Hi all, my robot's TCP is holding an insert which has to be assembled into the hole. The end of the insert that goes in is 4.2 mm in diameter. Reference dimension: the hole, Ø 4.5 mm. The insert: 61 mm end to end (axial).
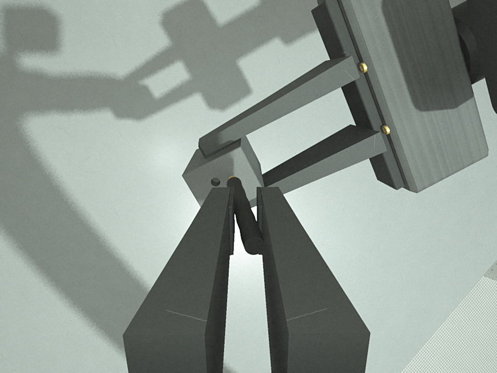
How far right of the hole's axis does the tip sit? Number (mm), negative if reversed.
8
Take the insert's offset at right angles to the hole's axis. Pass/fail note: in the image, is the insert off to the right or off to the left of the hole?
Off to the right
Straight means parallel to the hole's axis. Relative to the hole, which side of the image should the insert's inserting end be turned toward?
Right
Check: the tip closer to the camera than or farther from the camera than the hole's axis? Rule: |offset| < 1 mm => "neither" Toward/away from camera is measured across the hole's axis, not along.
closer
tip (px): [232, 179]
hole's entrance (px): [215, 182]
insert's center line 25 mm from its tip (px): [239, 200]
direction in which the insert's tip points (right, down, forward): [-0.15, -0.34, 0.93]
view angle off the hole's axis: 20 deg
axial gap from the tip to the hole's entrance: 1 mm
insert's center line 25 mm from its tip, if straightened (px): [230, 200]
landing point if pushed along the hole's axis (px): [232, 178]
